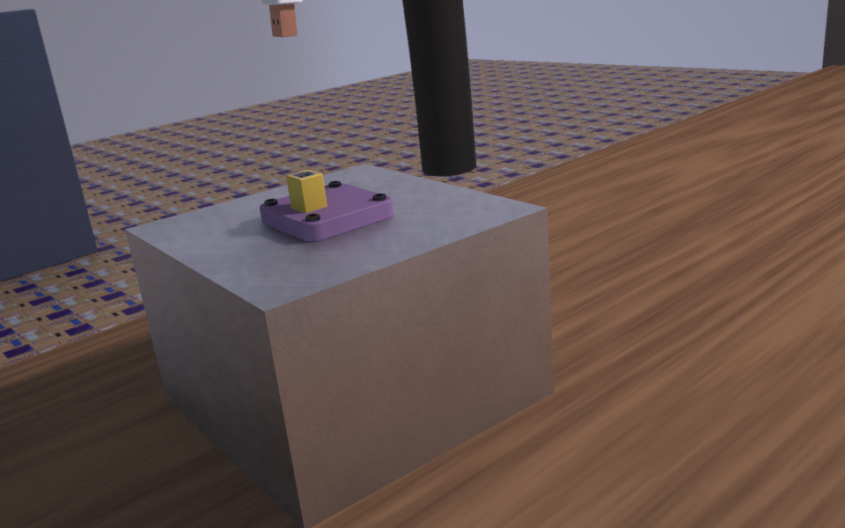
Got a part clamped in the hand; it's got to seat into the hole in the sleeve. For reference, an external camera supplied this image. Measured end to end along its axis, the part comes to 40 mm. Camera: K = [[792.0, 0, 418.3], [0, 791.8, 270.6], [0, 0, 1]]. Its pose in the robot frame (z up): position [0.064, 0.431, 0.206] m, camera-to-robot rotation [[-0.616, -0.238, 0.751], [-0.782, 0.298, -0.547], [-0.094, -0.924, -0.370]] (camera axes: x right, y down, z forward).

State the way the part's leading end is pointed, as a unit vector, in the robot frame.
[0.03, 0.04, -1.00]
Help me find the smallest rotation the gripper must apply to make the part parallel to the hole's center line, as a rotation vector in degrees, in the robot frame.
[-2, 1, 0]
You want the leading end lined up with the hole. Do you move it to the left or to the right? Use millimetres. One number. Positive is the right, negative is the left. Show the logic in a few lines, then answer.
Leading end at (285,36), hole at (304,174)
Gap along the axis ≈ 55.6 mm
Pushed straight in, it lands at (306,173)
Its miss has a component of 2.4 px to the right
Scale that way ≈ 2.42 px/mm
Offset = 2.4 / 2.42 = 1.0 mm
=> -1.0
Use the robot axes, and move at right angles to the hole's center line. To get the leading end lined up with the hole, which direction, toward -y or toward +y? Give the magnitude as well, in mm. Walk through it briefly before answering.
Move to the right ≈ -1.0 mm, along [-0.48, -0.88, 0.00]
Move away from the viewer ≈ -0.3 mm, along [0.88, -0.48, 0.00]
y: -1.0 × -0.88 + -0.3 × -0.48 = 1.0 mm
=> 1.0 mm +y
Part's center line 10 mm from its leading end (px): (282,9)
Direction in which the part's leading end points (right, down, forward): [0.05, 0.93, 0.37]
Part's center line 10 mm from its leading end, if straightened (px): (281,9)
